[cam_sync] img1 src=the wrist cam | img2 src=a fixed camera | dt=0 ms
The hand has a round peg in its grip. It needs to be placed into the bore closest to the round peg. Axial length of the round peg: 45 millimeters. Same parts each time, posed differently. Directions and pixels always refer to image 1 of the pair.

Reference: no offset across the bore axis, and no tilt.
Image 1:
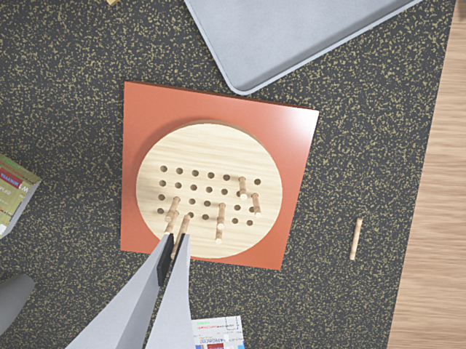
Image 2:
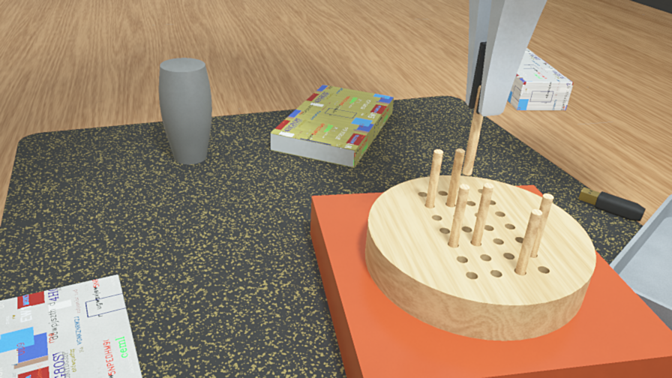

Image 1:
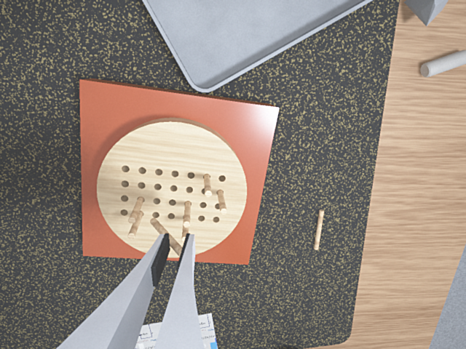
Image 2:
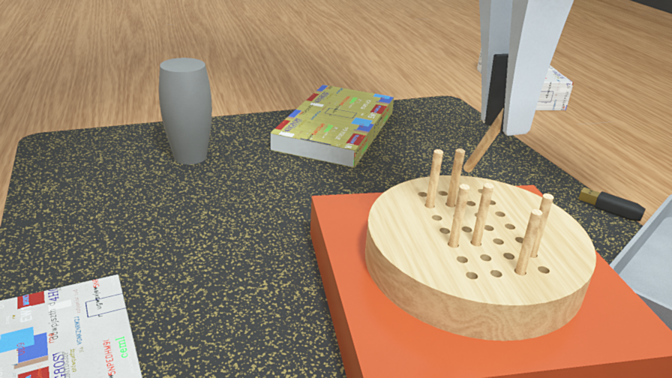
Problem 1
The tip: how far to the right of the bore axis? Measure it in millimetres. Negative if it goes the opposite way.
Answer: 1.4
